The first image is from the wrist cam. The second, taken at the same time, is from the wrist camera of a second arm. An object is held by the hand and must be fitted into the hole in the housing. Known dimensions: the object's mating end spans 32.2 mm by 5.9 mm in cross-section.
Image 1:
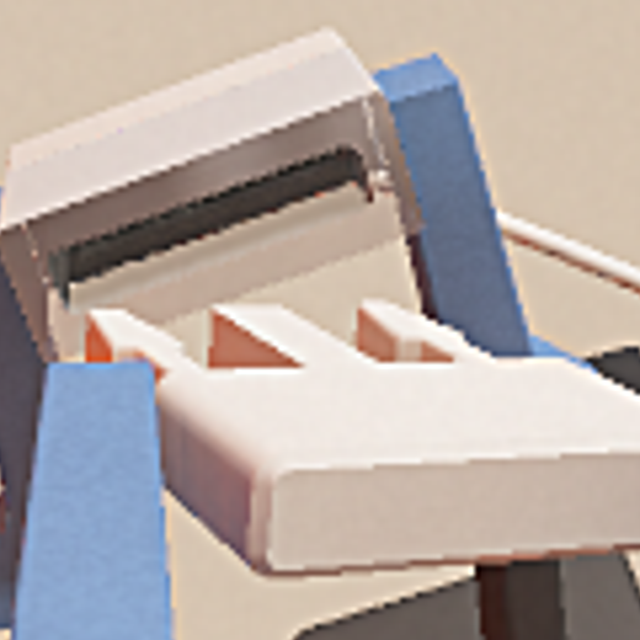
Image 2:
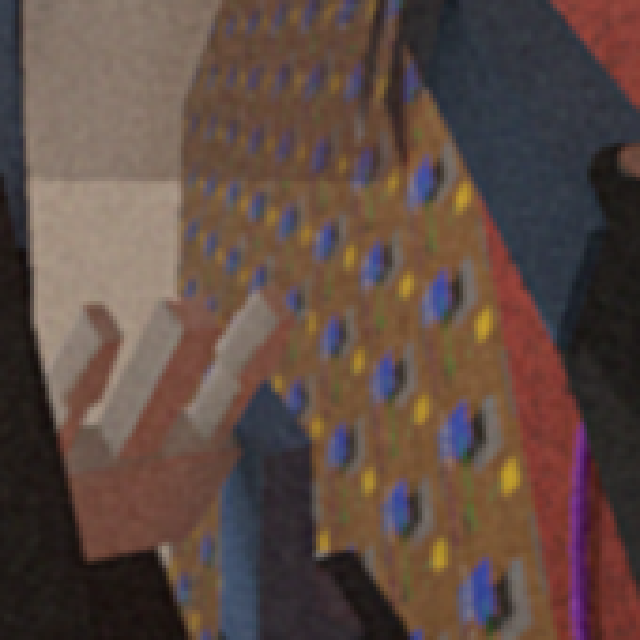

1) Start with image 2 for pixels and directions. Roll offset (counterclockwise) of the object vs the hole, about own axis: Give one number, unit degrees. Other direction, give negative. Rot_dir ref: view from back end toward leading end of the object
-24
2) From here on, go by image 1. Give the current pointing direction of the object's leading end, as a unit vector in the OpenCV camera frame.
[-0.35, -0.36, 0.86]
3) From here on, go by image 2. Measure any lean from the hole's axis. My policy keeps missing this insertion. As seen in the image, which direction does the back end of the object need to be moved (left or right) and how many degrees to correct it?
Right, 17 degrees
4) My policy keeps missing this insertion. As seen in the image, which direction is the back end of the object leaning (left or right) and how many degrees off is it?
Left, 17 degrees
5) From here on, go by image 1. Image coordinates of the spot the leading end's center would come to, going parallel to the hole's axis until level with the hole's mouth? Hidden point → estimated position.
[221, 258]
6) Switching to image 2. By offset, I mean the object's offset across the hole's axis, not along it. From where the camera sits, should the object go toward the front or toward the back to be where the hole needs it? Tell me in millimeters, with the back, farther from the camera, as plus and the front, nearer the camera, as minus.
+3.1 mm
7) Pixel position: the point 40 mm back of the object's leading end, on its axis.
[88, 511]
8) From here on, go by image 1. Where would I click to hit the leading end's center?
[241, 338]
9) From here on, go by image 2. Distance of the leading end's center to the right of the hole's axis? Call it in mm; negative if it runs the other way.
0.2
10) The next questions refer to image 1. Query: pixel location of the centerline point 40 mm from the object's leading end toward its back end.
[460, 479]
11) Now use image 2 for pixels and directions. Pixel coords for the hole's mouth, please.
[206, 134]
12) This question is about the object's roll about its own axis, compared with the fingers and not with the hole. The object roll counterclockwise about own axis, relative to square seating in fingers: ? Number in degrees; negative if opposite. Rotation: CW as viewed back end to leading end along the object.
-5
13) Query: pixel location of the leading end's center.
[193, 312]
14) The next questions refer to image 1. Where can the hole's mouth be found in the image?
[209, 231]
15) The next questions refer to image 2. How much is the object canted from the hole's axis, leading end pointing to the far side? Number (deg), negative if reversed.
6
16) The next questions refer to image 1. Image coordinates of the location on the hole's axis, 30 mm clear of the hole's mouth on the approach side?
[231, 321]
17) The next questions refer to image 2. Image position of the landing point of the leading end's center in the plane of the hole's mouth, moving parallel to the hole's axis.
[207, 152]
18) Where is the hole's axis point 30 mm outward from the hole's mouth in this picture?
[190, 316]
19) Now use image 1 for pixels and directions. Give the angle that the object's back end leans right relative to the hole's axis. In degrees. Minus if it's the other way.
18
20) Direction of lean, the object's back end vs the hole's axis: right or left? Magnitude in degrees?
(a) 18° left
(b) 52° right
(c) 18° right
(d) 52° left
c
